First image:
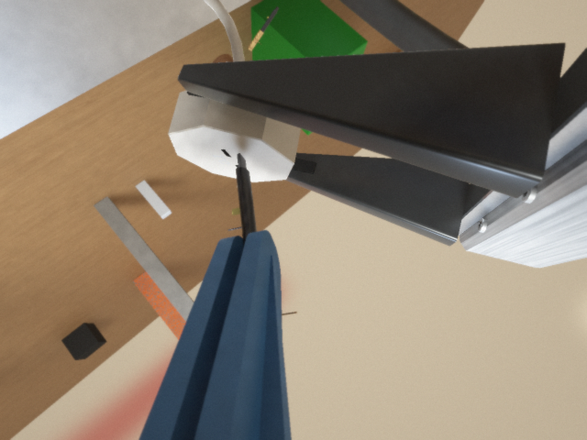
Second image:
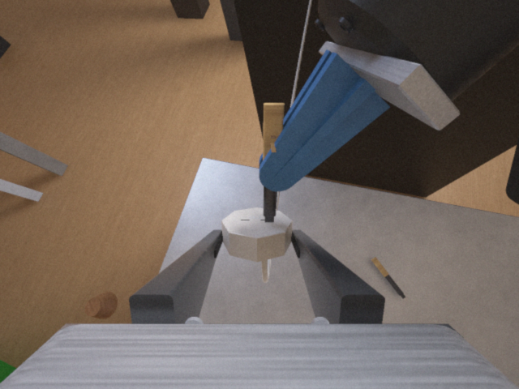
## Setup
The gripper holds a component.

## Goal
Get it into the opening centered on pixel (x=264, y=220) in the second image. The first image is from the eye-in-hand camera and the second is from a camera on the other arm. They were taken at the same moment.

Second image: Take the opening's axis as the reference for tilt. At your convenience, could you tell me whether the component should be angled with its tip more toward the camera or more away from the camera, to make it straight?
Toward
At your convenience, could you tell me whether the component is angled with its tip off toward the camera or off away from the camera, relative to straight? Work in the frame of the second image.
Away
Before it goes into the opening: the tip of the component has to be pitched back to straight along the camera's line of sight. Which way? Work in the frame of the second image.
Toward the lens
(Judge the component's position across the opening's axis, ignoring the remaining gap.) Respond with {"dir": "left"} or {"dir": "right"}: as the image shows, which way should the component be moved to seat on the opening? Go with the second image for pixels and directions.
{"dir": "left"}
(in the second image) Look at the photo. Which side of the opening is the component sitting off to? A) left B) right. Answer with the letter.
B
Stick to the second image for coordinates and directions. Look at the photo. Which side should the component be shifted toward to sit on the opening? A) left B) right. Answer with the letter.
A
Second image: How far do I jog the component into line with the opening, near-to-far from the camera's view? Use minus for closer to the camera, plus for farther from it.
+7.0 mm
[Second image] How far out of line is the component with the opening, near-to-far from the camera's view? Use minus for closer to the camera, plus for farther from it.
-7.0 mm
